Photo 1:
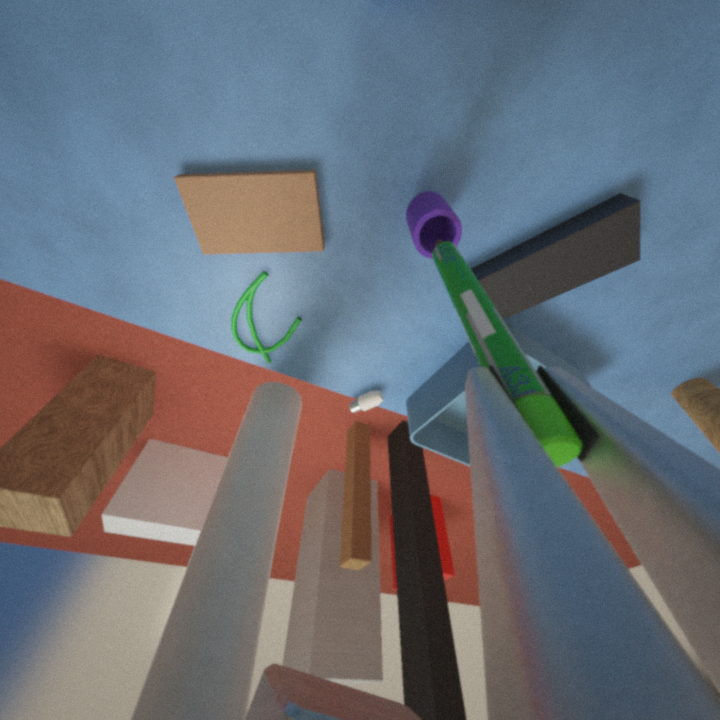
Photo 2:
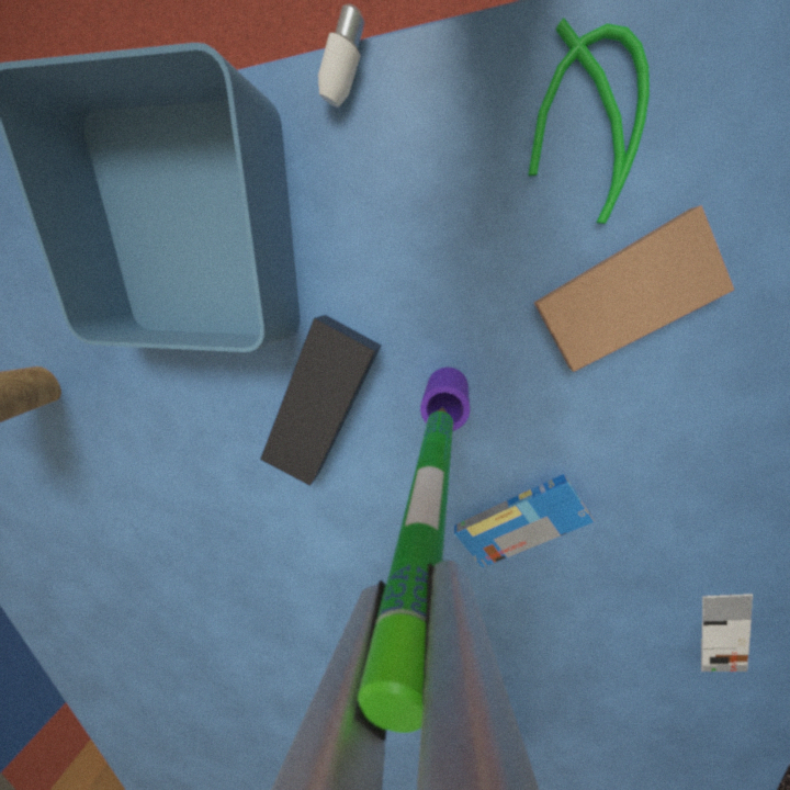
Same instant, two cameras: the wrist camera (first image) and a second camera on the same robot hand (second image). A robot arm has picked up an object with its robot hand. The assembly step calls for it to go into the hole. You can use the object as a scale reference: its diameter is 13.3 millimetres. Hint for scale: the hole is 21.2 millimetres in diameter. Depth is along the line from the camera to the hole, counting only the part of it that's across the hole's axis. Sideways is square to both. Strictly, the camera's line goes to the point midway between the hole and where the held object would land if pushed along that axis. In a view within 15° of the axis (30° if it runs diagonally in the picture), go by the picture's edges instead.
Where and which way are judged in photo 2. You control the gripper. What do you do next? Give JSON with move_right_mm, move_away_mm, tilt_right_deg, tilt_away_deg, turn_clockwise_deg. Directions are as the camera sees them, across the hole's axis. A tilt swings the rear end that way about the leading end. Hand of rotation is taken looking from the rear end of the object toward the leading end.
{"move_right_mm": 1.4, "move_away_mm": 1.8, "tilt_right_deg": 1, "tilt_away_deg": 0, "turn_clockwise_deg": 0}

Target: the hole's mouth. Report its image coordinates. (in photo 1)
[437, 235]

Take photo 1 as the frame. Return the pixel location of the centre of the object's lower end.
[437, 240]

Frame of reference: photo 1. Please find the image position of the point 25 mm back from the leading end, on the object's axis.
[446, 257]

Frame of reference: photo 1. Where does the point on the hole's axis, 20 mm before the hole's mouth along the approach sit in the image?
[444, 247]

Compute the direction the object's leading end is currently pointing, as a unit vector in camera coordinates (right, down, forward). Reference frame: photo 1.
[-0.01, -0.66, 0.75]

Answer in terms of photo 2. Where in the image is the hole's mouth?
[444, 410]

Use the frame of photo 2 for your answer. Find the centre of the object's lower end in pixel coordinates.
[442, 408]

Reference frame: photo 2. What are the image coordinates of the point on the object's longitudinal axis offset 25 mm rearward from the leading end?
[439, 426]

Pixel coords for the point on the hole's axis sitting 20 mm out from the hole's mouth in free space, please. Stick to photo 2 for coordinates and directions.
[443, 424]

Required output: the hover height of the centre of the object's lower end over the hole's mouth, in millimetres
2.0 mm

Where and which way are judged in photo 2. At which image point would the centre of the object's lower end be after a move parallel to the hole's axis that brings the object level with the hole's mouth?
[442, 406]

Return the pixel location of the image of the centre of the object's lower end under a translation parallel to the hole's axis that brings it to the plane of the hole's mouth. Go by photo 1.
[436, 239]

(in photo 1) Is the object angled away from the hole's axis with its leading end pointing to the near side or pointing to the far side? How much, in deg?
0°
